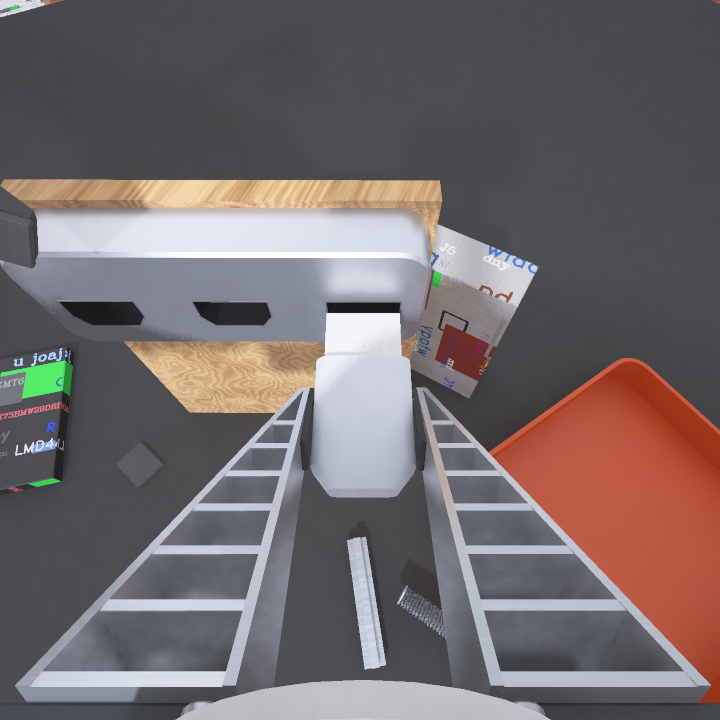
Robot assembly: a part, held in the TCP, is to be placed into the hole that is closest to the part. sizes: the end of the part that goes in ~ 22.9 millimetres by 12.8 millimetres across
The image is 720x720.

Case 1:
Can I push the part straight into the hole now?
Yes. It's lined up and straight, so guide it straight in.
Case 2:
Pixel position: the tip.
[363, 323]
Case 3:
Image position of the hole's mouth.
[363, 314]
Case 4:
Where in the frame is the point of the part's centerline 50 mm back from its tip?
[363, 478]
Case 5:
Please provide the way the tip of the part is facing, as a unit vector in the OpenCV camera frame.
[0.00, -0.88, 0.48]
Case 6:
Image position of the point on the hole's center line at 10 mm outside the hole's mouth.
[363, 340]
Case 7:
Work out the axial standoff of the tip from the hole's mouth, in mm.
4 mm
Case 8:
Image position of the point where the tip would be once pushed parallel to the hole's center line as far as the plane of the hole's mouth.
[363, 314]
